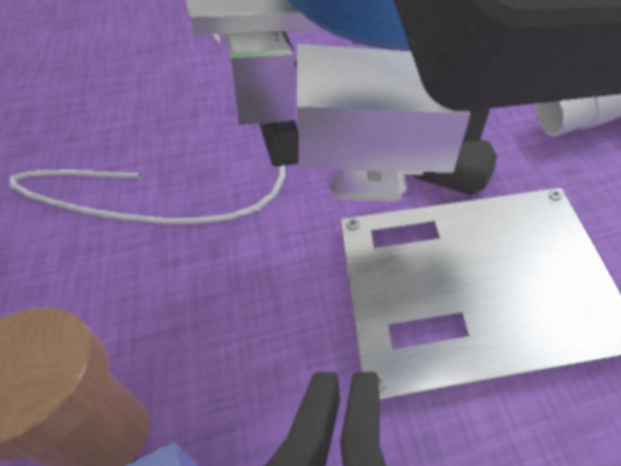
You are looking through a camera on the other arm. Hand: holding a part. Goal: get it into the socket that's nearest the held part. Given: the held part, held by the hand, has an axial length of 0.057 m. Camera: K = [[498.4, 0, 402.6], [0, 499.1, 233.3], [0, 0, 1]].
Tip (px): (365, 192)
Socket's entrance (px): (405, 234)
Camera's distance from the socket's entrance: 23.6 cm
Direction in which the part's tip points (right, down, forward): [-0.15, 0.66, 0.74]
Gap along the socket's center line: 24.1 mm
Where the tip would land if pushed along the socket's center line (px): (369, 228)

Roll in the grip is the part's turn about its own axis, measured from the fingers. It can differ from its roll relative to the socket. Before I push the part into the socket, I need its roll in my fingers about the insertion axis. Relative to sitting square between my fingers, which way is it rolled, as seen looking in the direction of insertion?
Clockwise

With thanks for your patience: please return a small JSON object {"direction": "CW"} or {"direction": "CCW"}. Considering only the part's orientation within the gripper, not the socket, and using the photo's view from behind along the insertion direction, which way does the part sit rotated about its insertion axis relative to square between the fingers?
{"direction": "CW"}

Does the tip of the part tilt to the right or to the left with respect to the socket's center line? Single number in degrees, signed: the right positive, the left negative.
-9

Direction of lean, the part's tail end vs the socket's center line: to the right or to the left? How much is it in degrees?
Right, 9 degrees

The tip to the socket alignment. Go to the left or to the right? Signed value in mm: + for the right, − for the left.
16.9

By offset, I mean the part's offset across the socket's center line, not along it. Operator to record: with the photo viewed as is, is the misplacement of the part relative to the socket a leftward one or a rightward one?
Leftward

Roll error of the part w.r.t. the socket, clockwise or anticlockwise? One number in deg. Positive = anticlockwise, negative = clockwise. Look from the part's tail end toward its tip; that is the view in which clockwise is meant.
-3

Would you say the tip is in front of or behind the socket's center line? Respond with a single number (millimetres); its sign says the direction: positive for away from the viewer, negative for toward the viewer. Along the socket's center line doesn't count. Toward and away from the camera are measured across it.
4.9

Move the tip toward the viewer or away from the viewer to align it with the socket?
Toward

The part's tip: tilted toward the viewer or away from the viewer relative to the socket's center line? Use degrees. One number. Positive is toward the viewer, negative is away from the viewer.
1
